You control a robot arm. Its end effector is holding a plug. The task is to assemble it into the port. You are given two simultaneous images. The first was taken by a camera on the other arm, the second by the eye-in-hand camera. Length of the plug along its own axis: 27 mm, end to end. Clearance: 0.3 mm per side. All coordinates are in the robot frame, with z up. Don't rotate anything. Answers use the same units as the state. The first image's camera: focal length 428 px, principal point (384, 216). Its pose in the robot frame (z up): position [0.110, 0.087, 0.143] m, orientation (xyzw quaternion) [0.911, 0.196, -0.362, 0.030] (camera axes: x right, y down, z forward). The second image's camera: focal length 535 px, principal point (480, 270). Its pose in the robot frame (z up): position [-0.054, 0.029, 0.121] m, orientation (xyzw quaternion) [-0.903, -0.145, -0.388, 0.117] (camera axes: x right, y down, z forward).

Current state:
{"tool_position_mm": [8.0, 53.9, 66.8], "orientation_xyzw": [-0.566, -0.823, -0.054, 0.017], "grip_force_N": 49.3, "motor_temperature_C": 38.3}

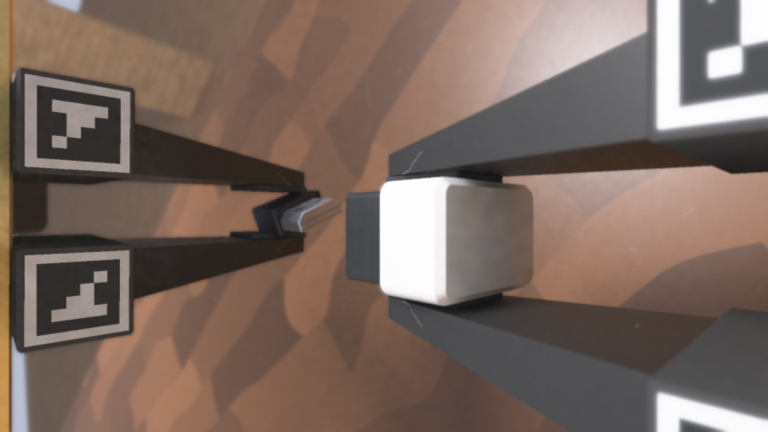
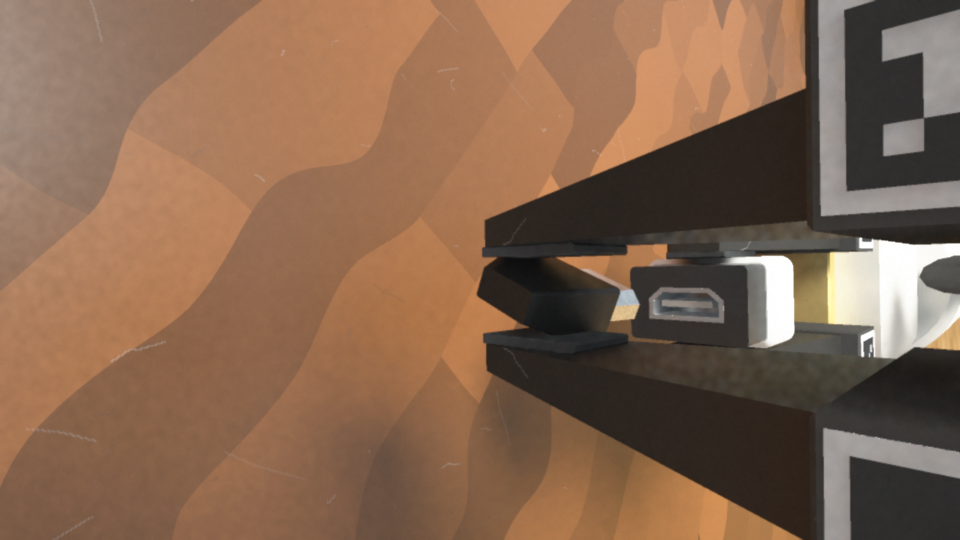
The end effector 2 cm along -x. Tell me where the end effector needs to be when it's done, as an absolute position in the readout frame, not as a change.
[-12.0, 53.9, 66.8]
